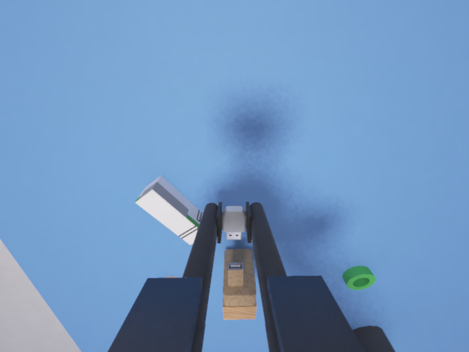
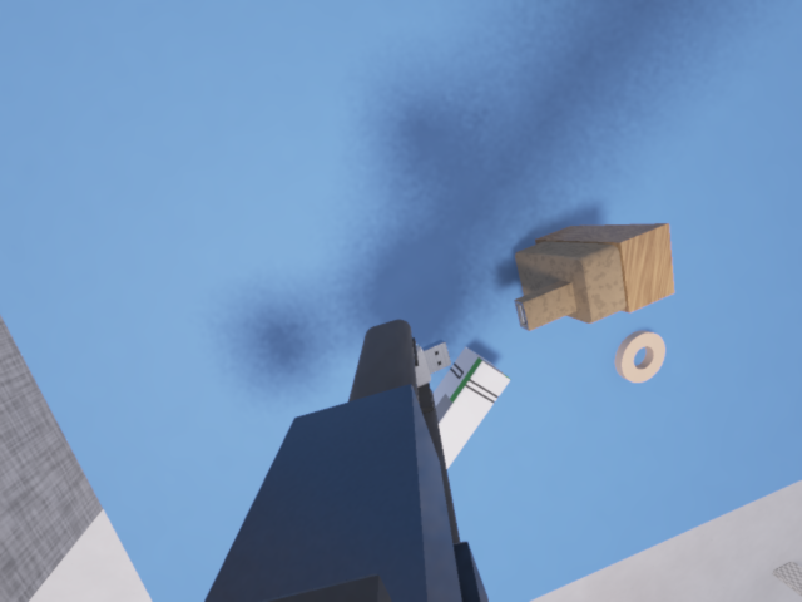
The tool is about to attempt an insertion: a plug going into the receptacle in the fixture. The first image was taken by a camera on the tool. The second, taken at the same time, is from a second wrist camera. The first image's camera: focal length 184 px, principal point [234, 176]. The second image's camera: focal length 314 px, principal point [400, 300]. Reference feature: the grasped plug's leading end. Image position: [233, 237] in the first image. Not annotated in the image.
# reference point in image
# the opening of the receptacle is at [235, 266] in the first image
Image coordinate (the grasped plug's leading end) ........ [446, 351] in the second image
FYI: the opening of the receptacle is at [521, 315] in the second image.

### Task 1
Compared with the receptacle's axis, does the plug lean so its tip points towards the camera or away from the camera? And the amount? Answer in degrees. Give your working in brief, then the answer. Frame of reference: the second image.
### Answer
If it were straight, the plug would be seen about 78° from end-on
It's seen about 72° from end-on
Its tail end leans 78 - 72 = 6° towards the camera, so its tip points away from the camera
So: 6 deg away
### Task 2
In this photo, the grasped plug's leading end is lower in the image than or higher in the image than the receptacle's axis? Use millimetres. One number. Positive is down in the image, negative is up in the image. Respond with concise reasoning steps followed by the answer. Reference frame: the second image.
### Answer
Tip at [446, 351], receptacle at [521, 315]
Gap along the axis ≈ 41.9 mm
Pushed straight in, it lands at [524, 318]
Its miss has a component of 4.4 px down in the image
Scale that way ≈ 2.1 px/mm
Offset = 4.4 / 2.1 = 2.1 mm
So: 2.1
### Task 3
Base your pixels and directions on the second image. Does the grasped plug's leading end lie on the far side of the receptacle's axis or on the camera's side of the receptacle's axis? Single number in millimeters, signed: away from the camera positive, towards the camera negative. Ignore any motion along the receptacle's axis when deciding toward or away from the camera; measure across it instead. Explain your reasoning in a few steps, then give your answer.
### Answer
The second image: tip at [446, 351], receptacle at [521, 315]
The first image: tip at [233, 237], receptacle at [235, 266]
Let g be the gap along the axis, d the offset away from the second image's camera, and s the offset downward in the second image
s ≈ 2.1 mm
In the second image it looks 37.0 mm out along the axis: 0.89 g + 0.45 d = 37.0
In the first image it looks -1.4 mm across the axis (right is positive): -0.47 d - 0.88 s = -1.4
Solving: g = 42.1 mm, d = -1.0 mm
So: -1.0
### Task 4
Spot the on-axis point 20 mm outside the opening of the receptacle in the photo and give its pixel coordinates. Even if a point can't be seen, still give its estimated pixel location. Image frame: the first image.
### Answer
[235, 252]
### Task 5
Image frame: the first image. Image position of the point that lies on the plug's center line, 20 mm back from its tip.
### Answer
[234, 221]
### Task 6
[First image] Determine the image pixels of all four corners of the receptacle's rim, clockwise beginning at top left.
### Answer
[229, 263], [241, 263], [242, 268], [229, 268]
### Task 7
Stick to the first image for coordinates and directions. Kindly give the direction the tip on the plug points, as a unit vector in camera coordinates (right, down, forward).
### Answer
[-0.02, 0.81, 0.59]
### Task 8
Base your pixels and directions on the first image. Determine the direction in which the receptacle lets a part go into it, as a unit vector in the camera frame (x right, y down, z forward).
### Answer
[0.01, 0.87, 0.50]
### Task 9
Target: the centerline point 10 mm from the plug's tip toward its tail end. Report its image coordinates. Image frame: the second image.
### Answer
[427, 360]
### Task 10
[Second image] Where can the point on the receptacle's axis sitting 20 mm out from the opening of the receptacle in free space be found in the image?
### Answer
[485, 330]
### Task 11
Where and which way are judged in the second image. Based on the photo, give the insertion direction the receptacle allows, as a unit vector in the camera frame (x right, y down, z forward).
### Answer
[0.92, -0.36, 0.14]
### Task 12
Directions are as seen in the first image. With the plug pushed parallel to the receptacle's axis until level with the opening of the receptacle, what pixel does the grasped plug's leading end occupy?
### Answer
[234, 267]
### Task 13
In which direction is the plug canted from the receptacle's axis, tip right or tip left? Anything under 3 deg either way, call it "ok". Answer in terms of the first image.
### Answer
ok
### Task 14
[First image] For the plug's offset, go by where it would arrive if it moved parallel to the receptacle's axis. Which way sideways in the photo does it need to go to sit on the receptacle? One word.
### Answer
right
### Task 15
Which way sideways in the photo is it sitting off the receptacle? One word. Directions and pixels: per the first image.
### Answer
left
